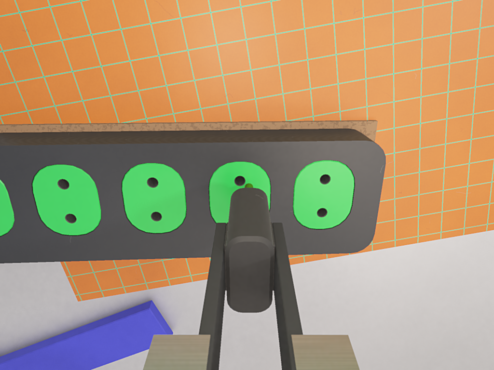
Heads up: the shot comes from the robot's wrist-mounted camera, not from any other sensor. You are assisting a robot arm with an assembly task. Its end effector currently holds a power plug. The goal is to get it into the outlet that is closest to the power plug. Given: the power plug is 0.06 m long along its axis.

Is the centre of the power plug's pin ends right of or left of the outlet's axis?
Right
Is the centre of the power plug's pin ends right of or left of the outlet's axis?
Right
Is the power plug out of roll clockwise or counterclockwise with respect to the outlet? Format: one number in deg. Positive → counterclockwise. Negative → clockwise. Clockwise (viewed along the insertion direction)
0
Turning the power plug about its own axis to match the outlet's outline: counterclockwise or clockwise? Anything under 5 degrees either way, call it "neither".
neither
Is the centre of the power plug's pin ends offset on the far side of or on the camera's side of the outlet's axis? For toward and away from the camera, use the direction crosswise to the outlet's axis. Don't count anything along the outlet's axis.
Far side
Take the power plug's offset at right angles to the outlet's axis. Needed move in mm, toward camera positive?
2.7 mm
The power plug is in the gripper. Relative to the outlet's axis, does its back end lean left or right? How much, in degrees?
3 degrees left
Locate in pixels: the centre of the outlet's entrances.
(240, 198)
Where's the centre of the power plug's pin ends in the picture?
(248, 203)
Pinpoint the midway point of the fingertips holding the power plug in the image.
(249, 243)
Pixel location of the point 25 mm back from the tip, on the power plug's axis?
(249, 228)
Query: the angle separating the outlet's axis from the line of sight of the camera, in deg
25
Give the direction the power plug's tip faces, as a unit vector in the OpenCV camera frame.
[0.00, -0.40, 0.92]
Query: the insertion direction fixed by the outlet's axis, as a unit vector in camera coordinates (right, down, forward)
[-0.05, -0.38, 0.92]
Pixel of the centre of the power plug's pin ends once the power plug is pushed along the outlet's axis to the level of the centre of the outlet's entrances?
(248, 202)
